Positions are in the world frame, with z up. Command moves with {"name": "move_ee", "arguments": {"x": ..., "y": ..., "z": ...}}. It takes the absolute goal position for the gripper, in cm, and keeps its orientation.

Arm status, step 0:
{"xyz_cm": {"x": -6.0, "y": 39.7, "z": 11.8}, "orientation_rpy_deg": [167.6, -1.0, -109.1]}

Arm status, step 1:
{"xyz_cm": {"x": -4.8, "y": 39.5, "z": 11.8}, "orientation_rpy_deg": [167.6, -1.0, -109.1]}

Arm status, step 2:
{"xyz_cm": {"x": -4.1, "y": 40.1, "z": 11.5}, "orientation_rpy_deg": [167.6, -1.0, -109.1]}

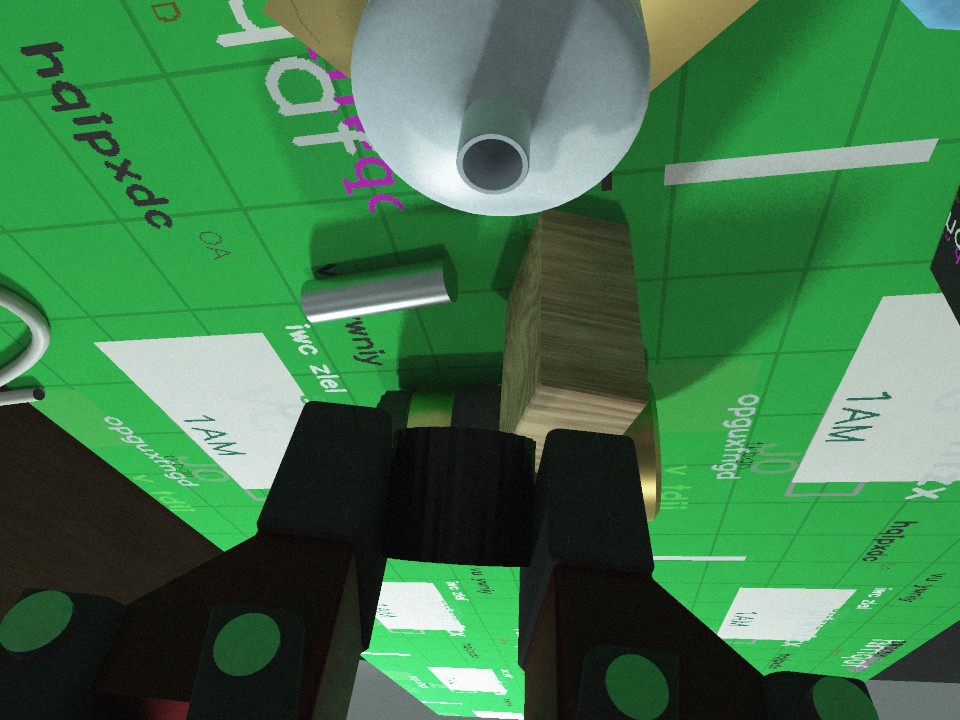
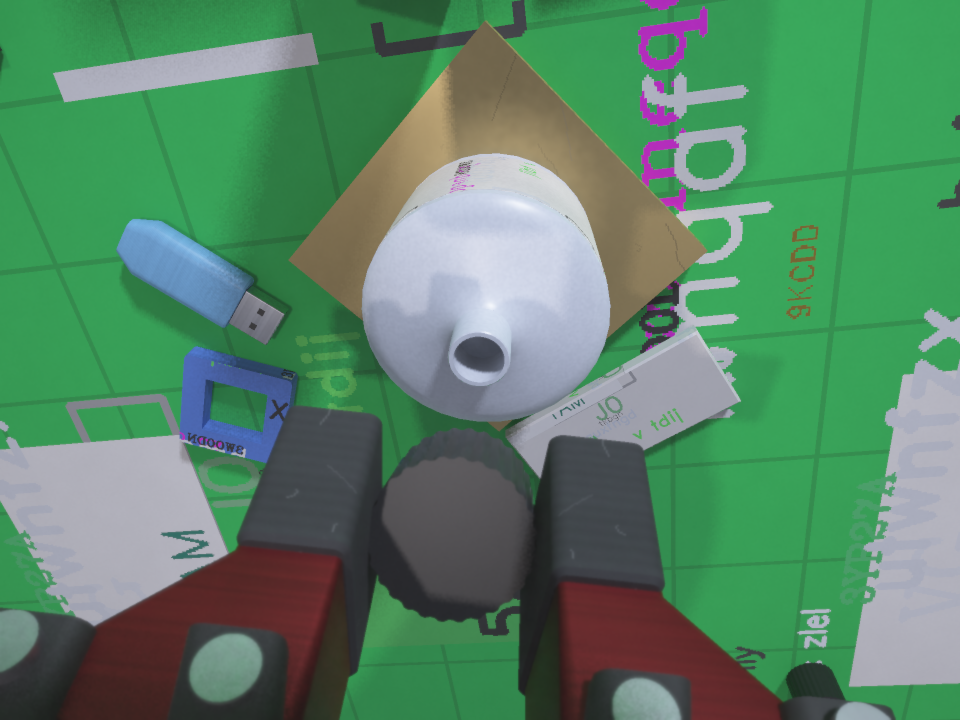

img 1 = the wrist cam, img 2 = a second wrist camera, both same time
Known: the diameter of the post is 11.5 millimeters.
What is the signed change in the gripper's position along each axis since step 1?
{"x": 0.7, "y": 0.6, "z": -0.3}
